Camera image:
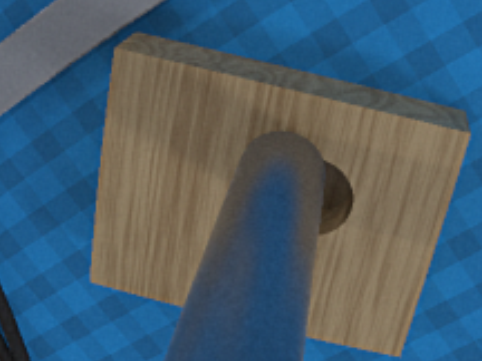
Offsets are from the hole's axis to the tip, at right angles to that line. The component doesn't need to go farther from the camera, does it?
Yes, it does.

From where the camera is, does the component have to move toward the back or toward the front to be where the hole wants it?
back

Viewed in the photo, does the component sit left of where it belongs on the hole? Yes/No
Yes

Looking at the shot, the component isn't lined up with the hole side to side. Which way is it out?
Left

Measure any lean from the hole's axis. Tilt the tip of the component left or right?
Right

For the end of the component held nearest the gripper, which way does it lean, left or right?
right
